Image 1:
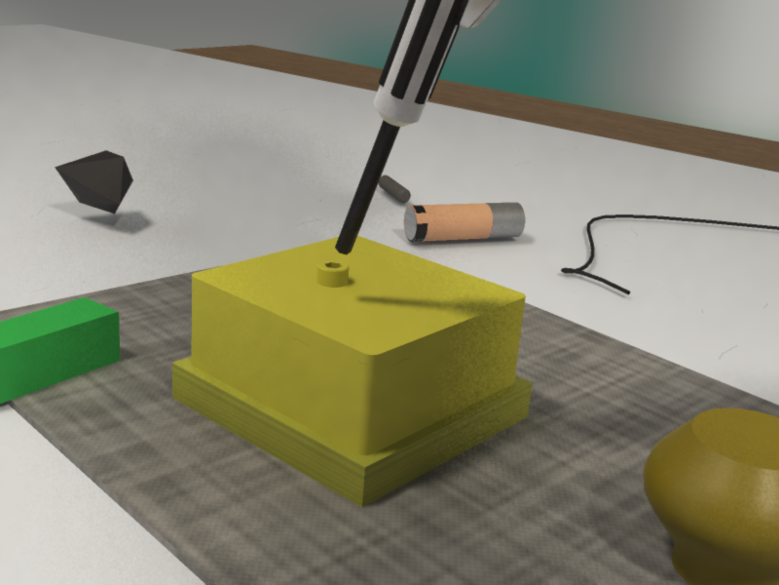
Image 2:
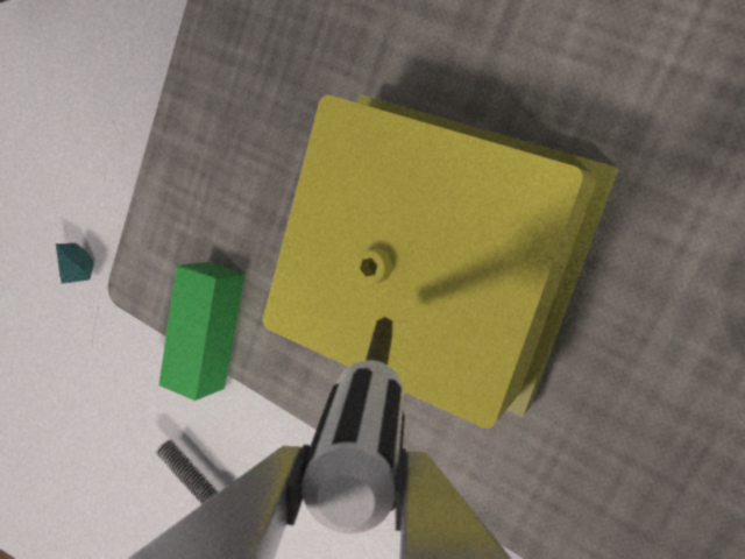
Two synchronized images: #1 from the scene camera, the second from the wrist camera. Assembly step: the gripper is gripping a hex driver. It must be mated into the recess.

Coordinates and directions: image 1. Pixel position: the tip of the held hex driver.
(342, 250)

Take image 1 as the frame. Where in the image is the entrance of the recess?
(333, 265)

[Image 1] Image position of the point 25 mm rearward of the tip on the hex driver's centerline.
(366, 188)

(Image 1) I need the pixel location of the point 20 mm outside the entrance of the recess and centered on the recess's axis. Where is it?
(336, 211)

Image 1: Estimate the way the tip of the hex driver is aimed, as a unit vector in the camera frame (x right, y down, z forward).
[-0.34, 0.77, 0.54]

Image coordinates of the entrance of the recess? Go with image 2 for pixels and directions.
(368, 267)

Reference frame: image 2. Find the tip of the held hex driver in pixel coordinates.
(384, 325)

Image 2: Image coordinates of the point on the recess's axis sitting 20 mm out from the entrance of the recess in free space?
(340, 272)

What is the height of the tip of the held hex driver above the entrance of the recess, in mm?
12.2

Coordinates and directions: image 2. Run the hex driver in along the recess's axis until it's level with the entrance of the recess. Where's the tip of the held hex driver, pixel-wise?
(400, 319)

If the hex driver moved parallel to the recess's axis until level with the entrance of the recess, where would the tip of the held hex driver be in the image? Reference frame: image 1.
(340, 284)

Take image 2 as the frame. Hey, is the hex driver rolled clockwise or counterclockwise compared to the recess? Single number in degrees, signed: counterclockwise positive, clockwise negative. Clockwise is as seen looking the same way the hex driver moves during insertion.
16

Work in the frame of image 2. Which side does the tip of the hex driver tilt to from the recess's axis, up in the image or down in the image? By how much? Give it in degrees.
12 deg up

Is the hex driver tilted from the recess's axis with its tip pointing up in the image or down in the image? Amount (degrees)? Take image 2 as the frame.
12 deg up

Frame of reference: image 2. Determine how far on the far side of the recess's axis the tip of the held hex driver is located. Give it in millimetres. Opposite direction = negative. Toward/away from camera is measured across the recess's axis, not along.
-5.5

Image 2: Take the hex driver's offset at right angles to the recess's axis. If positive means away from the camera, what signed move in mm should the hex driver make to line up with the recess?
+5.5 mm

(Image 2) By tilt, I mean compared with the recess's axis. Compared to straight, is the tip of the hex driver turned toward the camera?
No

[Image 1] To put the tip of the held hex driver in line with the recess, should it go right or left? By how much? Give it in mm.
2.9 mm left

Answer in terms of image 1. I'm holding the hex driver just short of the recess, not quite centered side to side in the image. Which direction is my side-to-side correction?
Leftward.
